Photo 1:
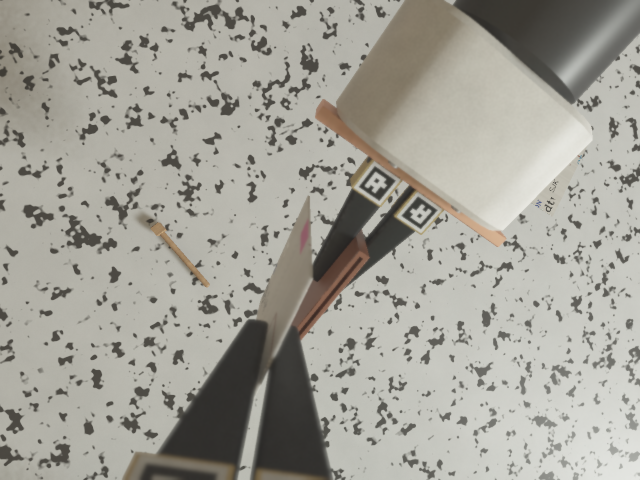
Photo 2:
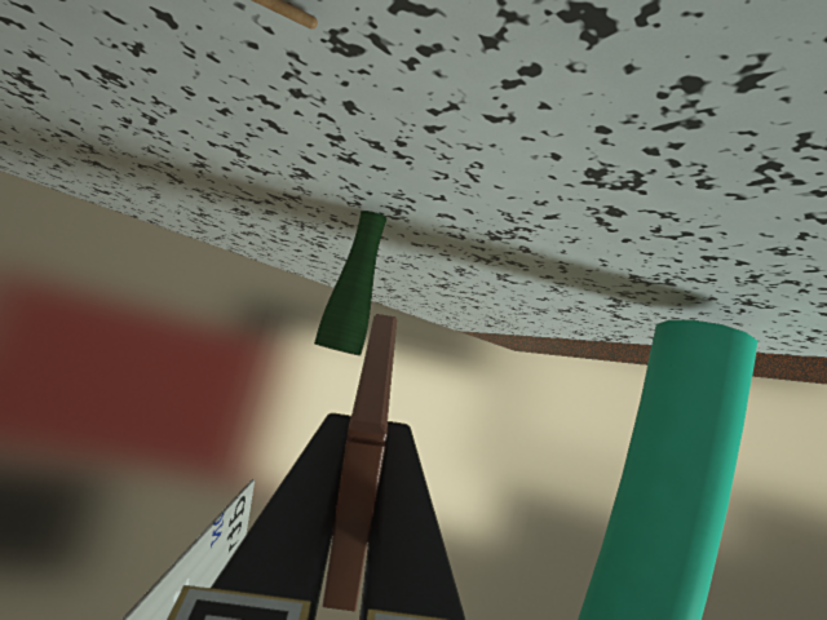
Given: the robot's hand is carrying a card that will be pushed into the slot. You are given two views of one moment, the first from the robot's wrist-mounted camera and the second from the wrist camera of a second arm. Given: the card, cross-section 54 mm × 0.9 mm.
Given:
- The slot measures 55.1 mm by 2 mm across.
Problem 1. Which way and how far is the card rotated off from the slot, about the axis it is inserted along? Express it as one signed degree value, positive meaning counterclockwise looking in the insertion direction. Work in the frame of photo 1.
+10°
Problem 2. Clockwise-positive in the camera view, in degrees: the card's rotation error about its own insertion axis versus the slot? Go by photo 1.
-10°
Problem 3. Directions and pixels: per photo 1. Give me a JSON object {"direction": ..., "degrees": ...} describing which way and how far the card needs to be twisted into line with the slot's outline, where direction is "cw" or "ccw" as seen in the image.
{"direction": "cw", "degrees": 10}
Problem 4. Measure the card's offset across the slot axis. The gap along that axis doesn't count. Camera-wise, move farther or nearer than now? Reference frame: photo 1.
Farther
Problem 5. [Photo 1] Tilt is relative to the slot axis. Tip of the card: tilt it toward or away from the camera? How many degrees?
Toward, 6°
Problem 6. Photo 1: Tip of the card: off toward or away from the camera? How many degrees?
Away, 6°
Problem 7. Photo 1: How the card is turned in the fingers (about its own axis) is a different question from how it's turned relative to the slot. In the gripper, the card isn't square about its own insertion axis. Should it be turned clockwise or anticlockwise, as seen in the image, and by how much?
anticlockwise, 13°
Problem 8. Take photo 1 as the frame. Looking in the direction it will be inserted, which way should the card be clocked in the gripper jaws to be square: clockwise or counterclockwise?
Counterclockwise
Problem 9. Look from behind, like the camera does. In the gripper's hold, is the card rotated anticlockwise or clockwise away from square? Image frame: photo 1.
It's rotated clockwise by 13 degrees.
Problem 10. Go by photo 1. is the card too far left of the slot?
yes
